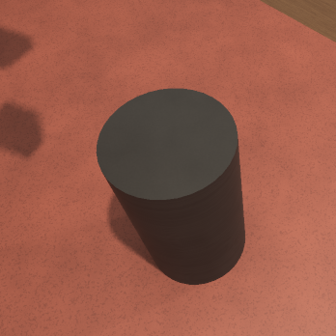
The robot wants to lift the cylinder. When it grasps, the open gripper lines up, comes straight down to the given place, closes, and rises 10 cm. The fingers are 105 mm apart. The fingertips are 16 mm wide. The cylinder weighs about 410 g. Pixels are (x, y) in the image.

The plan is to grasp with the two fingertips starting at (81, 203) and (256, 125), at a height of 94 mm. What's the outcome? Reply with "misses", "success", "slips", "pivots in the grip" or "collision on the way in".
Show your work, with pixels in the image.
Way in: clear.
The fingers overlap it by 26 mm from their tips.
Width at the pads: 69 mm
Once gripped, the pads press on it head-on.
Weight: about 410 g
Center of mass: (186, 198), 5 mm horizontally from the middle of where it's gripped
The pads can hold that.
Answer: success
